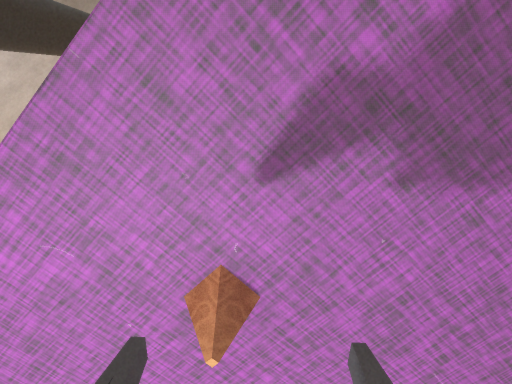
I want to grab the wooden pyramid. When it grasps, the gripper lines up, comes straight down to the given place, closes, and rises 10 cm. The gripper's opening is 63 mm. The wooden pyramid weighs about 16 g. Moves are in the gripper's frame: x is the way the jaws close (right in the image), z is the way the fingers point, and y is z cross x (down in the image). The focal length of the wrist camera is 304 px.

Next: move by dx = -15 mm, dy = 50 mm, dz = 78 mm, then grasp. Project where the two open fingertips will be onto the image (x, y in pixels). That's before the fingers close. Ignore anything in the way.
(173, 301) and (277, 304)

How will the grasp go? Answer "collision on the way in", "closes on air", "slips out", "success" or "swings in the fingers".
slips out

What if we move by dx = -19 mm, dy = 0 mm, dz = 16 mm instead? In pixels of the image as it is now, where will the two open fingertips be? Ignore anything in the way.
(109, 308) and (285, 313)

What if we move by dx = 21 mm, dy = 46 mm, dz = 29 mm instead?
(223, 370) and (361, 374)

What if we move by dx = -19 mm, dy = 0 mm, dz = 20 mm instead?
(112, 300) and (282, 305)

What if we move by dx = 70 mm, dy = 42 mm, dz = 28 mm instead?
(334, 370) and (474, 374)

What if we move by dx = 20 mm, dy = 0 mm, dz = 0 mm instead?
(212, 348) and (414, 353)

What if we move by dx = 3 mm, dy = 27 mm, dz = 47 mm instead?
(191, 308) and (321, 311)

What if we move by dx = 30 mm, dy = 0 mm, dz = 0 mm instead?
(245, 350) and (446, 355)
